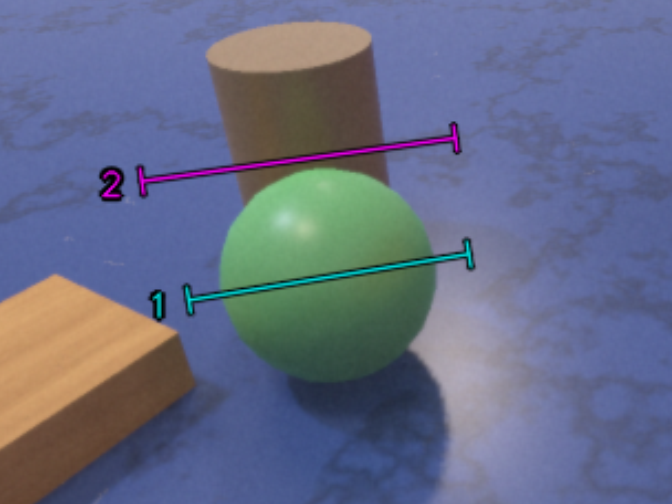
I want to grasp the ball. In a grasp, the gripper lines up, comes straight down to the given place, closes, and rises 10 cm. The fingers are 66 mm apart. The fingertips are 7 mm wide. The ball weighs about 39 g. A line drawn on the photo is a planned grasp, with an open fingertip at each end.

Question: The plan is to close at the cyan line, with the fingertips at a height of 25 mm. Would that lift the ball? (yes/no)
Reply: yes
